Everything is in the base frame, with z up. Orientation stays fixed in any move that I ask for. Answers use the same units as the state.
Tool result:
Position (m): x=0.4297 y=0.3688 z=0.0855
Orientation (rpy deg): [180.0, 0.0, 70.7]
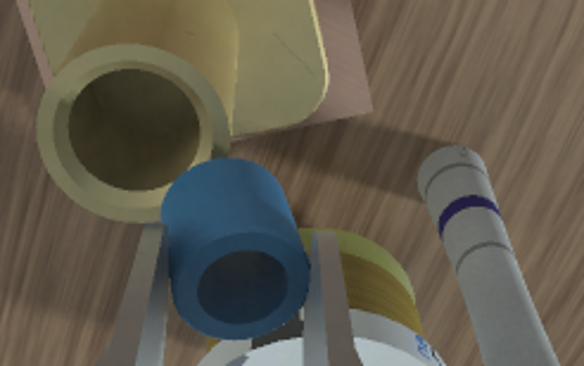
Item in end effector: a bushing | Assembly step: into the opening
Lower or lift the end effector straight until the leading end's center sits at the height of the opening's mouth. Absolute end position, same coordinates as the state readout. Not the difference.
x=0.4297 y=0.3688 z=0.0812
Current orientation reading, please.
[180.0, 0.0, 70.7]
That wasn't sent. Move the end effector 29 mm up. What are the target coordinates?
x=0.4297 y=0.3688 z=0.1145
